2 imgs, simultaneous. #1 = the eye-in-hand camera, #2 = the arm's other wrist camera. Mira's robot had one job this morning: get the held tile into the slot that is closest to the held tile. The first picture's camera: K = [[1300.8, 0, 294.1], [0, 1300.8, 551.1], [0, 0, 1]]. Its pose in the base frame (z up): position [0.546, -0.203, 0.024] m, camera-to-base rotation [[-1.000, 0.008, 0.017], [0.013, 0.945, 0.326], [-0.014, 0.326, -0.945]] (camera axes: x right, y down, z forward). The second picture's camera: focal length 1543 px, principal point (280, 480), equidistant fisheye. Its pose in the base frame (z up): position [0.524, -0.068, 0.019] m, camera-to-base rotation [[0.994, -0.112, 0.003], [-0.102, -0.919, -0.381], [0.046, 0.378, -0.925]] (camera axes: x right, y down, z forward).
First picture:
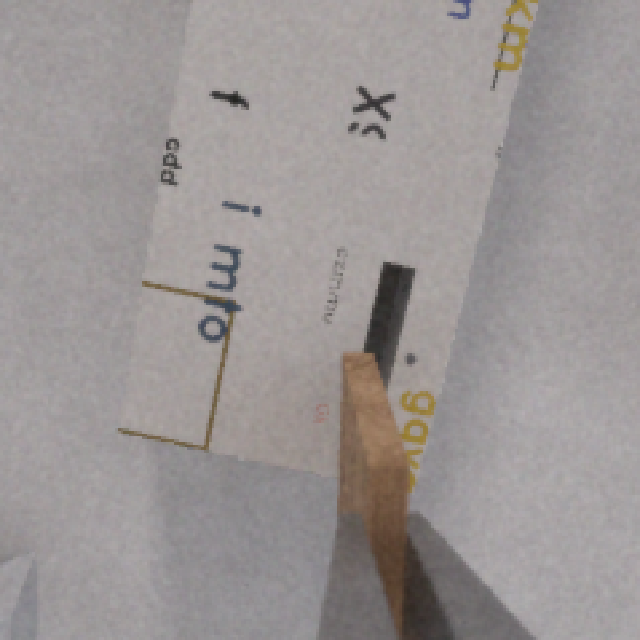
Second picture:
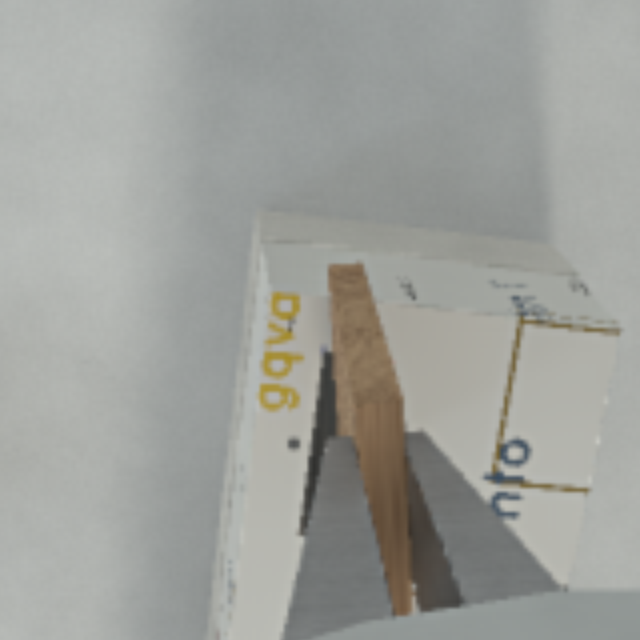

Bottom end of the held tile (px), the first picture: (354, 437)
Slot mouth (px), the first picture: (379, 352)
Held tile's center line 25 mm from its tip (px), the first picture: (363, 477)
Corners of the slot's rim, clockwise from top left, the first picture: (383, 261), (416, 268), (375, 439), (343, 433)
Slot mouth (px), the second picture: (329, 447)
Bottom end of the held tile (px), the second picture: (351, 361)
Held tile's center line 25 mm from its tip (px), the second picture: (361, 411)
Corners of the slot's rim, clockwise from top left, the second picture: (323, 350), (361, 354), (334, 538), (298, 535)
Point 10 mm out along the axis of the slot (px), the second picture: (334, 469)
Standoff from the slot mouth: 3.1 mm
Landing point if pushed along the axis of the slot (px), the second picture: (349, 355)
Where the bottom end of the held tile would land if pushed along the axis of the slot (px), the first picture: (354, 433)
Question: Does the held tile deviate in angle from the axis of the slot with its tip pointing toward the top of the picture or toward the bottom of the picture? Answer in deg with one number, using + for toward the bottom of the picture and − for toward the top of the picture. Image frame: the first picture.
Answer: -1.7
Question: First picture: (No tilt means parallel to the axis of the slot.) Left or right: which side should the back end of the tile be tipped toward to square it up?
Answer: Left
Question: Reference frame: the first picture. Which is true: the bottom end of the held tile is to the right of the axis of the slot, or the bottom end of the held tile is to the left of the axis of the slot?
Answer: Left
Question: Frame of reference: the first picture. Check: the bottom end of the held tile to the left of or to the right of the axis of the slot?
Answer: Left
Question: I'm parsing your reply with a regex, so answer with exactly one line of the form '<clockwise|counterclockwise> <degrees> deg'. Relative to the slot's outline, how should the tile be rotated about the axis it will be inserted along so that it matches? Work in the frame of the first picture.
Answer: clockwise 11.1 deg
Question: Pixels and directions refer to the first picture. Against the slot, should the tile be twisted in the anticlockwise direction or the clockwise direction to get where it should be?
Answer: clockwise
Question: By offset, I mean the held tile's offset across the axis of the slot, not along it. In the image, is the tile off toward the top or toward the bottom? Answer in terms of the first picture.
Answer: Bottom
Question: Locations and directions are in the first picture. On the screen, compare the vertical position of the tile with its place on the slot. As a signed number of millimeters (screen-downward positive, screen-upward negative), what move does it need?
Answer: -15.2 mm
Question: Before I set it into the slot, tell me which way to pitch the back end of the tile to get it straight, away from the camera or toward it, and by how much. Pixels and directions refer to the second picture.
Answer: Away from the camera by 1.9°
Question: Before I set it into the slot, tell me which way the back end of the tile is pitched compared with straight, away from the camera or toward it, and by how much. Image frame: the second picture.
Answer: Toward the camera by 1.9°
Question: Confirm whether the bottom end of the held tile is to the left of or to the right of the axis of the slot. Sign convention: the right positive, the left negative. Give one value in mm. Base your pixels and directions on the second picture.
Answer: +6.7
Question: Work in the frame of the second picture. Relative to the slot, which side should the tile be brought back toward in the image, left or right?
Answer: Left
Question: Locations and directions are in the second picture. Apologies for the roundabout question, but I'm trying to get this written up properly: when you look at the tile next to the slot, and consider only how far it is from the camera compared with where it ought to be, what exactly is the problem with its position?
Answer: It's too close to the camera
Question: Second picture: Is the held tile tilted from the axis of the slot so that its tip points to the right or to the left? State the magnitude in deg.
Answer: 1.4° right
